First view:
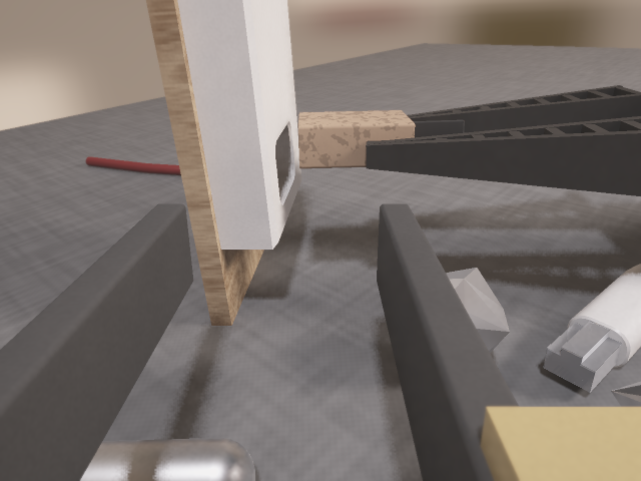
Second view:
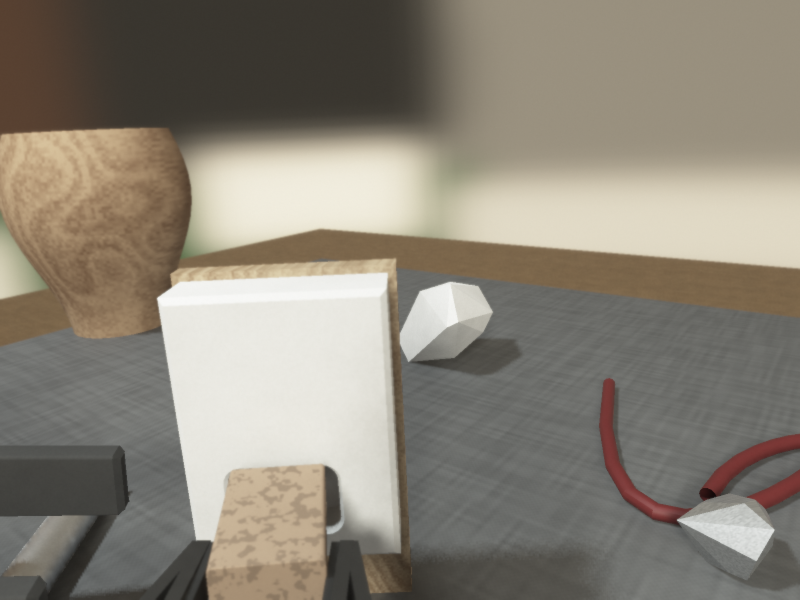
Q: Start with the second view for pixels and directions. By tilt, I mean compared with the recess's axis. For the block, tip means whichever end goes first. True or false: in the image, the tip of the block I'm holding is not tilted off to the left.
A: False

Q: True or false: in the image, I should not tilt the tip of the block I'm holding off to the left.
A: True

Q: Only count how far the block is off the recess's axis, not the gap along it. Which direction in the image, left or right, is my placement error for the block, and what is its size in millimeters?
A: Left, 2 mm

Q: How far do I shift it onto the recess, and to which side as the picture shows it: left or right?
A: 2 mm to the right

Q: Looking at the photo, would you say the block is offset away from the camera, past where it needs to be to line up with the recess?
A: No

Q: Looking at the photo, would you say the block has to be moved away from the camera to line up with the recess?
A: Yes

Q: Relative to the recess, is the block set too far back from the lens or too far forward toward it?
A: Too far forward toward the lens, 7 mm.

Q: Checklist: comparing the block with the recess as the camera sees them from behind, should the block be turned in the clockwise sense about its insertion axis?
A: No
